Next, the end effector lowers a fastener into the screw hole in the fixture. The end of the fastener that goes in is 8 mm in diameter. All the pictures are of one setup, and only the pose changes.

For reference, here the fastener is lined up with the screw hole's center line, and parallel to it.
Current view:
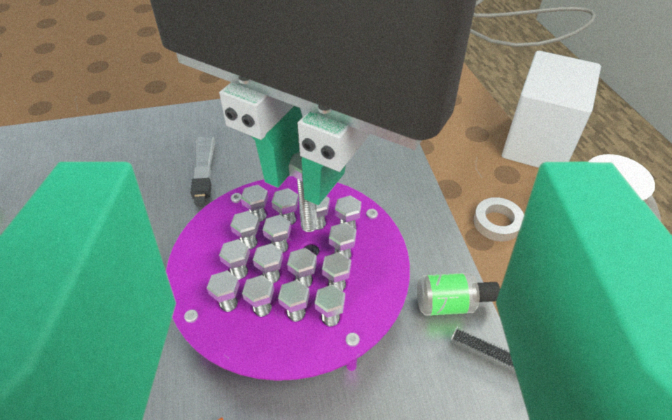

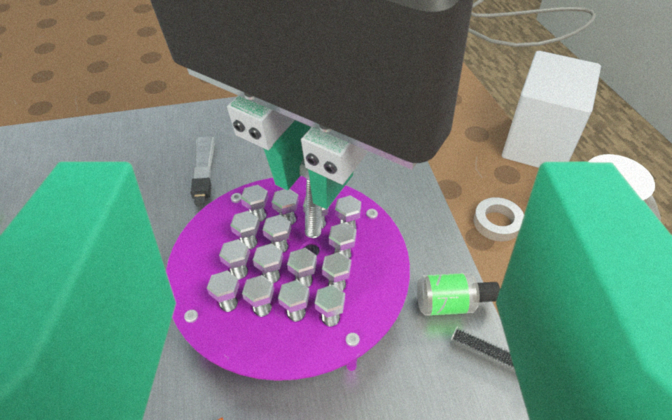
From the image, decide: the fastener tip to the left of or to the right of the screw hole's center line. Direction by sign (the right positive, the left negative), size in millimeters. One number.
+1.5
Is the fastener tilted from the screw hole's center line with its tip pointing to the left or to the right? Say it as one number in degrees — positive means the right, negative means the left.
-4
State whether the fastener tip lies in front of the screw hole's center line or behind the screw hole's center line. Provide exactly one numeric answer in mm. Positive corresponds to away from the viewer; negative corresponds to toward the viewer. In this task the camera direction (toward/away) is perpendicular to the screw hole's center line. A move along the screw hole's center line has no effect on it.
+0.5
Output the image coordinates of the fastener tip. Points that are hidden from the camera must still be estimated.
[312, 232]
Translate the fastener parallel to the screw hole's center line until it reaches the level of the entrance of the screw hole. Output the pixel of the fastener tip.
[313, 248]

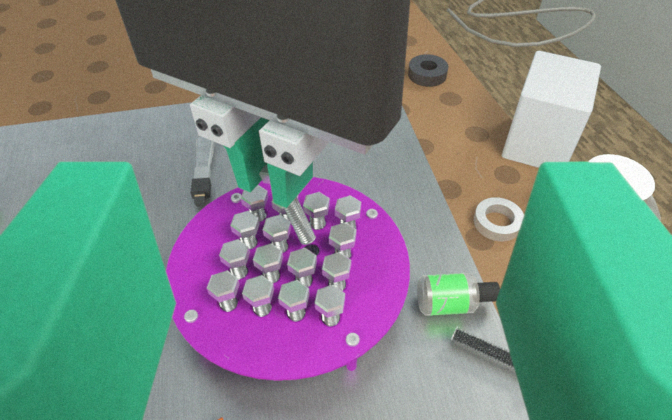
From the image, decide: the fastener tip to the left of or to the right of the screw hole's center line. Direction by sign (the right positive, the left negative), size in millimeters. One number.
-1.0
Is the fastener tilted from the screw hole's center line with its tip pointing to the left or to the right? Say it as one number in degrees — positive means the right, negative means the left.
+18
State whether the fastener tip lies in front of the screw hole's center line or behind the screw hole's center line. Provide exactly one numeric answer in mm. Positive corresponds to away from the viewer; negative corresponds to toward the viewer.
-1.9
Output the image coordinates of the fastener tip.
[308, 239]
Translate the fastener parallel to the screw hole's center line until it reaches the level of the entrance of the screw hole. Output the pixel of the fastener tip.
[309, 252]

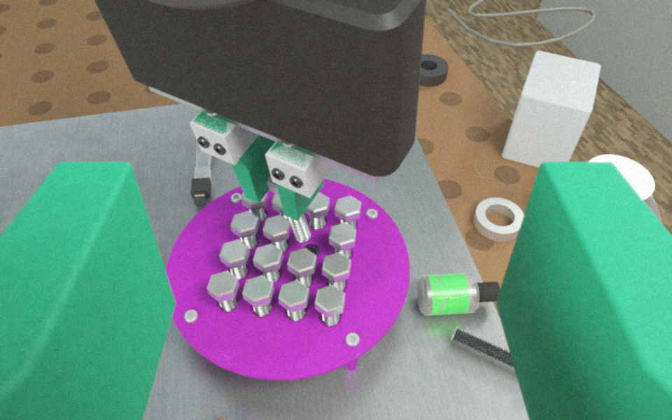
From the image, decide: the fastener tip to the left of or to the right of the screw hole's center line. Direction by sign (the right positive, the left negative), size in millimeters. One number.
-3.4
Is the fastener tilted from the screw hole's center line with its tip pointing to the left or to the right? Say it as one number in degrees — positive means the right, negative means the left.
+9
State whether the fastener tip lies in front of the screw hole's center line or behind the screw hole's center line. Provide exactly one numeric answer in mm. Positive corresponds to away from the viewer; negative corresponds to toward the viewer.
-0.2
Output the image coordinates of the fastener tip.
[303, 236]
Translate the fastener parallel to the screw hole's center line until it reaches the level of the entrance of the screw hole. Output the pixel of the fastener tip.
[304, 250]

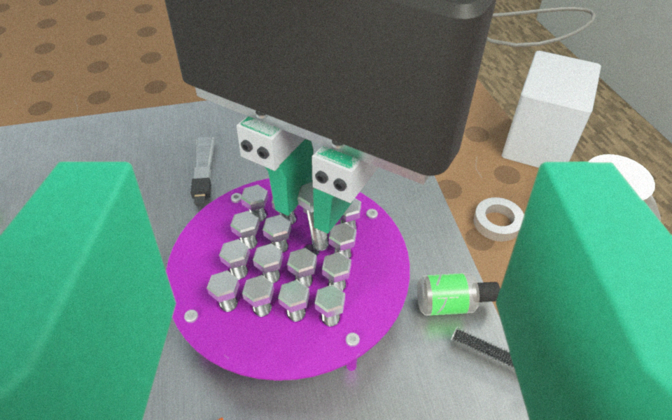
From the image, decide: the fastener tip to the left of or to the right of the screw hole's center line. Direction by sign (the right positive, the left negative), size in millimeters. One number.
+5.1
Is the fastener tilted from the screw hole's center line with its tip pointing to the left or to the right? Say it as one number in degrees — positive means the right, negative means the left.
+3
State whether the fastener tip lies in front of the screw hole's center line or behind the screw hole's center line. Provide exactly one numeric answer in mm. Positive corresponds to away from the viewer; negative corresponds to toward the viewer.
-0.5
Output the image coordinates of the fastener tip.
[320, 244]
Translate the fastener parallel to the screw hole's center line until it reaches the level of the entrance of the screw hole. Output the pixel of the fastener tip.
[320, 249]

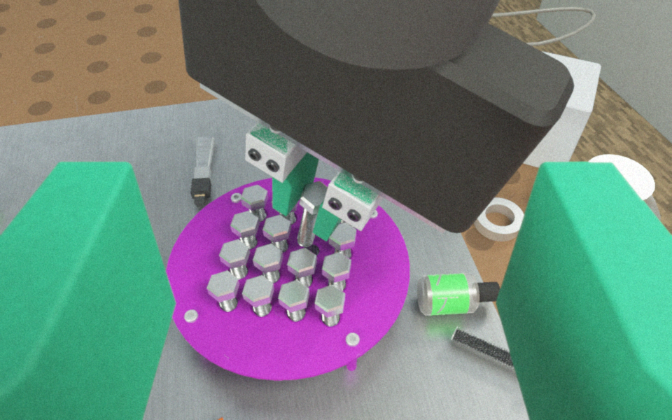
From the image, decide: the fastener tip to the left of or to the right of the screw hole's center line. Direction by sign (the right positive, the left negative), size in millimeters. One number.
-2.5
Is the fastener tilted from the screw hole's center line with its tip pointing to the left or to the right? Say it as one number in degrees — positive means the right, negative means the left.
-9
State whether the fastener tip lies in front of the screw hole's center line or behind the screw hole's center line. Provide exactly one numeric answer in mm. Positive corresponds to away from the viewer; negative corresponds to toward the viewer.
-3.5
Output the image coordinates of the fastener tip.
[305, 240]
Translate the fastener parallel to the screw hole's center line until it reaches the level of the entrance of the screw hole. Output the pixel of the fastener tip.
[306, 255]

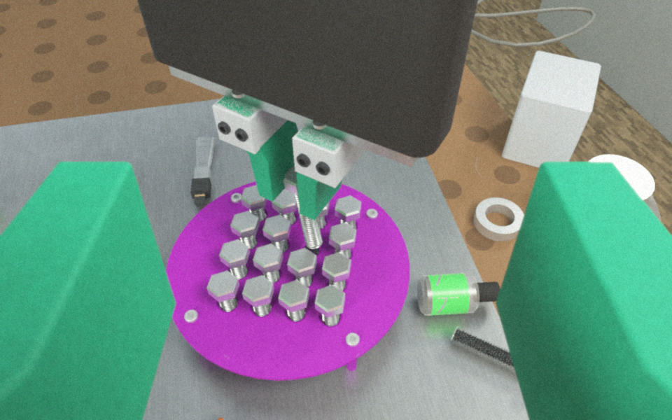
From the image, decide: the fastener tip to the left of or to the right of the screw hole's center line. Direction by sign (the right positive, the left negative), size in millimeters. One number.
+1.8
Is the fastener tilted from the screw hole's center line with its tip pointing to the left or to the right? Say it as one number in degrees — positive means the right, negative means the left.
+6
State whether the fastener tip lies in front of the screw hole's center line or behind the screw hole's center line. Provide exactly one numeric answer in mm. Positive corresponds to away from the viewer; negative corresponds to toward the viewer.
-10.2
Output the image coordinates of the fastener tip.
[314, 242]
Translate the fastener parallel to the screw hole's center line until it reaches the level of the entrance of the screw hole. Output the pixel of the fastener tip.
[315, 265]

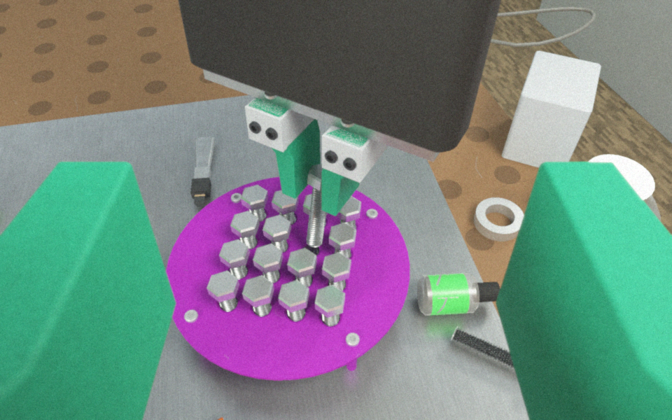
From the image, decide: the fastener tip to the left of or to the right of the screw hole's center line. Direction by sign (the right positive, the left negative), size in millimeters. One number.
+1.9
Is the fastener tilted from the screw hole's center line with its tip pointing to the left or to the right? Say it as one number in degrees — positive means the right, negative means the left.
-8
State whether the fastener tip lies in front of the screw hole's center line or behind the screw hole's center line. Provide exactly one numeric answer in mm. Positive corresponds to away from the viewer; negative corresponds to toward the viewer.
-2.1
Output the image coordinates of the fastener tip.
[314, 242]
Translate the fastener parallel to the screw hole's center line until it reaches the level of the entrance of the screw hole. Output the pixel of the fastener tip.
[314, 252]
